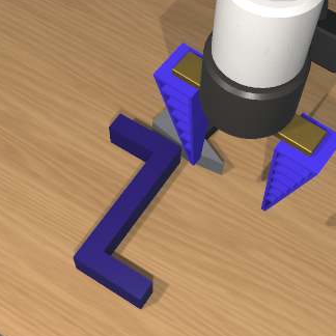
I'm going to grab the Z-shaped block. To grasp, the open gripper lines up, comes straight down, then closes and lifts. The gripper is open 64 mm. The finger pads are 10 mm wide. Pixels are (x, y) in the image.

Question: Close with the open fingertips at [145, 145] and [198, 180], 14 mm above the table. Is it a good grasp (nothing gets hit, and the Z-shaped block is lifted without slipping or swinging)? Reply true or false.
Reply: false
